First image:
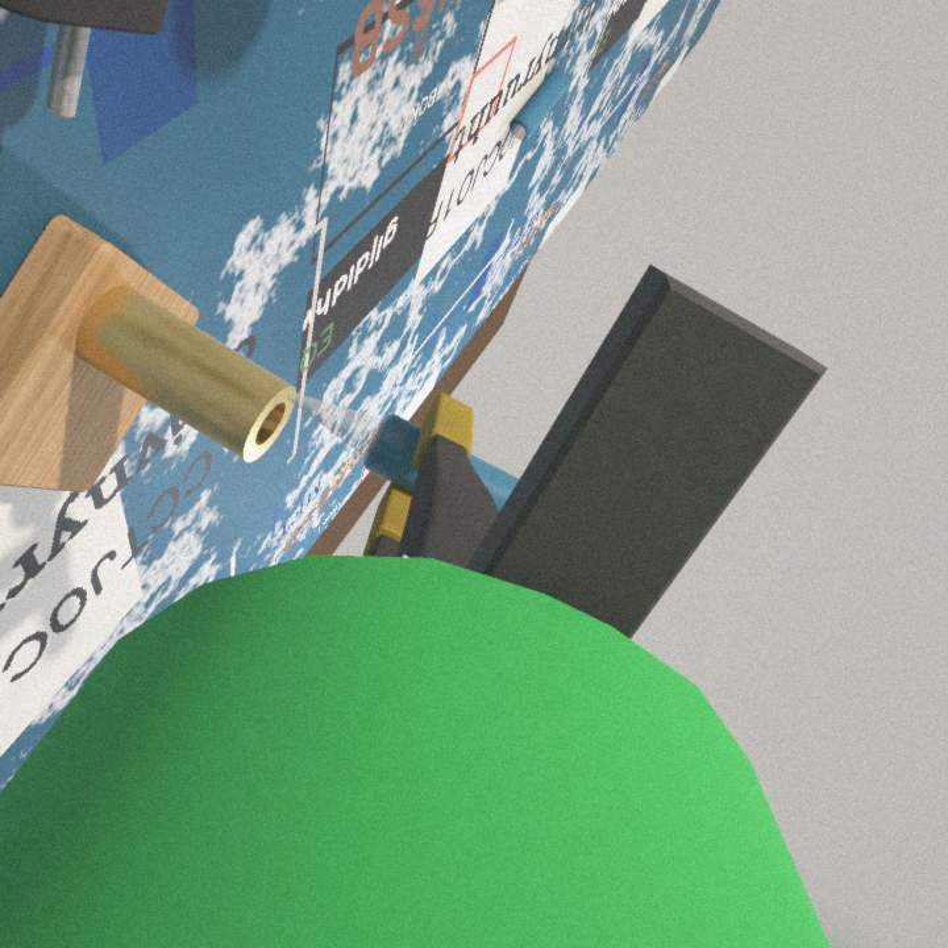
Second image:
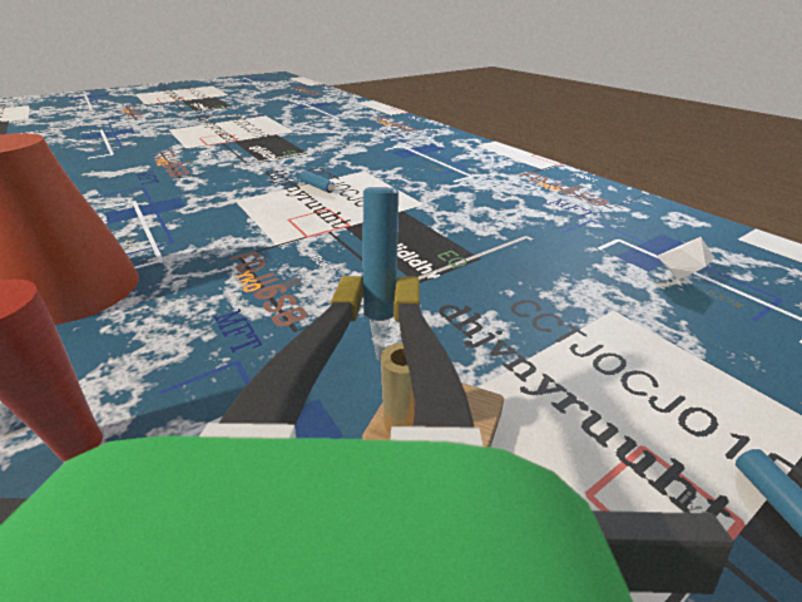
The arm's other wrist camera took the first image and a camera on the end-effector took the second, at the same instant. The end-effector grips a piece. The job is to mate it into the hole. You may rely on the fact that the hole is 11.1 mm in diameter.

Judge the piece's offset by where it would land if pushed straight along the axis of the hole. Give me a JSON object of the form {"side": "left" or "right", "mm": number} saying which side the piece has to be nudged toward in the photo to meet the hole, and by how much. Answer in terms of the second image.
{"side": "right", "mm": 10}
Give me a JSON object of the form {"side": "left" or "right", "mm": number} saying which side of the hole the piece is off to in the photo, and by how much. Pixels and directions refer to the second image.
{"side": "left", "mm": 10}
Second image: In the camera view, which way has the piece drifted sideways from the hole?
To the left
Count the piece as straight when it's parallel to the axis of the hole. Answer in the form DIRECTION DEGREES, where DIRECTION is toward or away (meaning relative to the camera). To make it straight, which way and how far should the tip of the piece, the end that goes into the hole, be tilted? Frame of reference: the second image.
away 16
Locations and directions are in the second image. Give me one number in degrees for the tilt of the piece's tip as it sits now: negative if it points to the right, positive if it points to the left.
+2°
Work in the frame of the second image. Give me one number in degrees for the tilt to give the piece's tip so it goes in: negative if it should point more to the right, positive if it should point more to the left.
-2°
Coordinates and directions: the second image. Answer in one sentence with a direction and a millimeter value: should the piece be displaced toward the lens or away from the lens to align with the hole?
It should be displaced 4 mm away from the lens.
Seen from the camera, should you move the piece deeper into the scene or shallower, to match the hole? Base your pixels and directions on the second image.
Deeper
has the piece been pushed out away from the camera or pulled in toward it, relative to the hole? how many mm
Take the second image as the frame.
pulled in toward the camera, 4 mm
